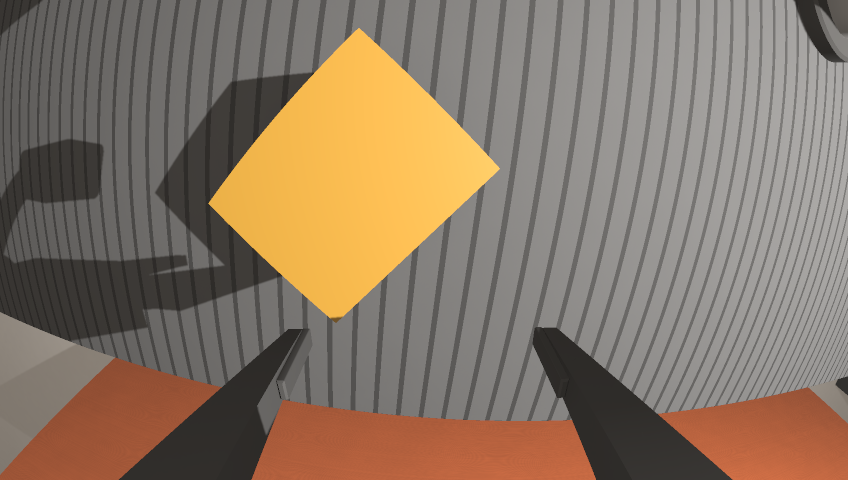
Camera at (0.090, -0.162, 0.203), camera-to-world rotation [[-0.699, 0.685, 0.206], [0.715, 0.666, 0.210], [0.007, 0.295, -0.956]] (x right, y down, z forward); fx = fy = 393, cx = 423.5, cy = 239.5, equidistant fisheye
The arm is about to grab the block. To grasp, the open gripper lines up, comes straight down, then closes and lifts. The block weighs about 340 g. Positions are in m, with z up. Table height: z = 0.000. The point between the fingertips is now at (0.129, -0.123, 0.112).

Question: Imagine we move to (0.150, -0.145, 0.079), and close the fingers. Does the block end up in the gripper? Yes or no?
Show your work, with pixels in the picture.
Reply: Open fingertips: (257, 283) and (423, 285)
Their height above the table: 0.079 m
Way in: clear.
The fingers overlap it by 0.011 m from their tips.
They meet a corner or a slope.
That's too steep for friction to hold.
Answer: No

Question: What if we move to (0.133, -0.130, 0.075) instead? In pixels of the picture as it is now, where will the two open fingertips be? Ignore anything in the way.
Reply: (317, 277) and (486, 276)

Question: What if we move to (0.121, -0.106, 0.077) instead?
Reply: (386, 299) and (552, 296)
